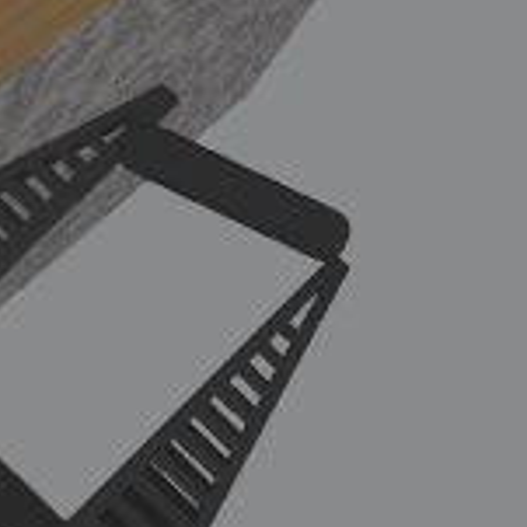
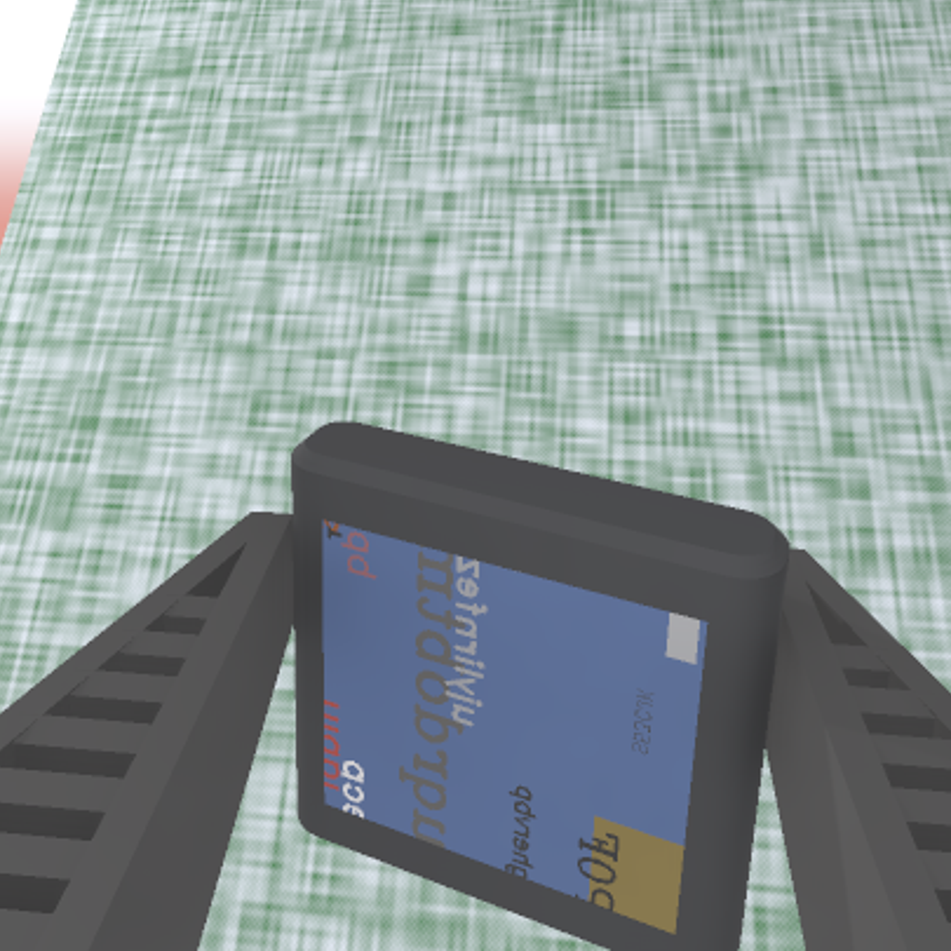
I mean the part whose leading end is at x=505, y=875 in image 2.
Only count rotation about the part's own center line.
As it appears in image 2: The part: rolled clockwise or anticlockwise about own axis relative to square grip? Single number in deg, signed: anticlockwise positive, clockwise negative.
-19.1
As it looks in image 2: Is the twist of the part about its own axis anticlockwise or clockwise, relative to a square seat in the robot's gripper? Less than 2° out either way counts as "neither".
clockwise
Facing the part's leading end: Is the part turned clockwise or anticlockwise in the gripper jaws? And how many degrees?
anticlockwise, 19.1°
